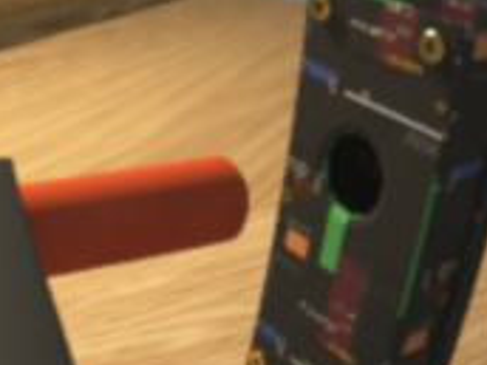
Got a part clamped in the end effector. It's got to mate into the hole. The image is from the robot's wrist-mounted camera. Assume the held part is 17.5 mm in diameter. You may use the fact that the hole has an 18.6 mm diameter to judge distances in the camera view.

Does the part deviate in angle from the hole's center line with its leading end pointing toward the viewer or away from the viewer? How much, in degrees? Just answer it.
away, 1 degree
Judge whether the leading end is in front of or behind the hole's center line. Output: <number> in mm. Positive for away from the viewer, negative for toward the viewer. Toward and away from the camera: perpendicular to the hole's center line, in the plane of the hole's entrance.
2.3
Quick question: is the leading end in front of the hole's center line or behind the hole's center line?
behind
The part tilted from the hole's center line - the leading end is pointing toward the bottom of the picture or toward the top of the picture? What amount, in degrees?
down, 1 degree
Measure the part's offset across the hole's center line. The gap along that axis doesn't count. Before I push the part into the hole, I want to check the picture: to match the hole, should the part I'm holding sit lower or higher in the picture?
lower
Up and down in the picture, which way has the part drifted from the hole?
Up
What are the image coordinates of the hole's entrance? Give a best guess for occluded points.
x=350, y=175
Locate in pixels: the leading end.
x=228, y=197
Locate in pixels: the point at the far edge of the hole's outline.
x=323, y=182
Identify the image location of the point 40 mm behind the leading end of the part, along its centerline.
x=52, y=228
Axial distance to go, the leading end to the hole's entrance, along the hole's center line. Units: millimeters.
32.5 mm
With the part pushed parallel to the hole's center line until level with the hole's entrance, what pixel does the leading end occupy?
x=342, y=171
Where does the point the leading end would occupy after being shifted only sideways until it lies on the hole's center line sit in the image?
x=236, y=202
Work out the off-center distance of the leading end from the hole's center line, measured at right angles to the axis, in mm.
2.7 mm
